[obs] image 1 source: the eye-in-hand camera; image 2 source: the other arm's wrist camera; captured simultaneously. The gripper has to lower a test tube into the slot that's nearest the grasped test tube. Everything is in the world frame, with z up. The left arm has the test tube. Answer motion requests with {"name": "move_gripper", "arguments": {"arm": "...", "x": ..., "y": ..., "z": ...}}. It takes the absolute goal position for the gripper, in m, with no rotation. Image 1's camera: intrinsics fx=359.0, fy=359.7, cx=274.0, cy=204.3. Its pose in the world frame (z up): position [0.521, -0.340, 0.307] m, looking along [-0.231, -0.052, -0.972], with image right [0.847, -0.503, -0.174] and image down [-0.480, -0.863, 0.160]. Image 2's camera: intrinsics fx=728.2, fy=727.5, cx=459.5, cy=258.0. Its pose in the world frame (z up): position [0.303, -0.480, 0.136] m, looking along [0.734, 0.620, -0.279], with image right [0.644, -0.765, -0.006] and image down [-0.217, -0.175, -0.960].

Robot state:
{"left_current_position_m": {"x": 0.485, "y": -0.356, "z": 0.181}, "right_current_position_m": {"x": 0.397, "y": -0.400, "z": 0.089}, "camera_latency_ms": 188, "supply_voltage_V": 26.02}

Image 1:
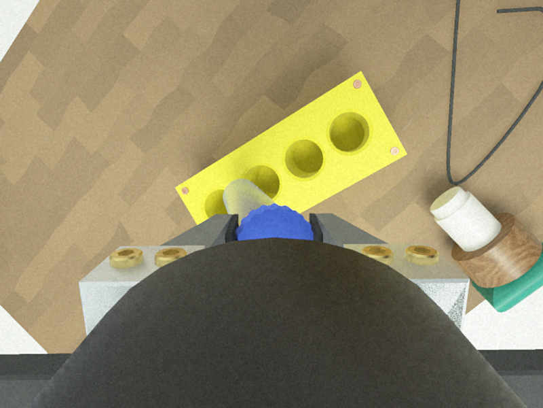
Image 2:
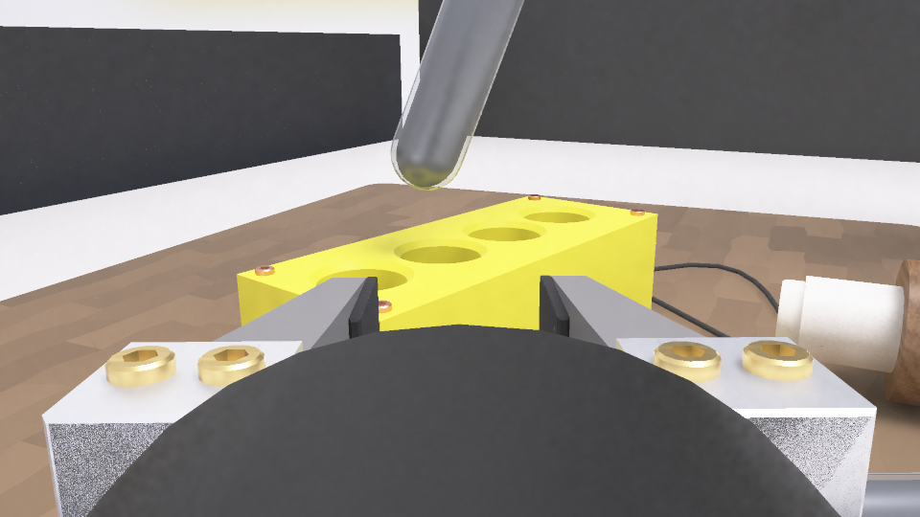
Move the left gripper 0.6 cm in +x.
{"name": "move_gripper", "arguments": {"arm": "left", "x": 0.491, "y": -0.356, "z": 0.181}}
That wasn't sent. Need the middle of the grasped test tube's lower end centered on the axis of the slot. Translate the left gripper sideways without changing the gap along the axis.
{"name": "move_gripper", "arguments": {"arm": "left", "x": 0.495, "y": -0.357, "z": 0.181}}
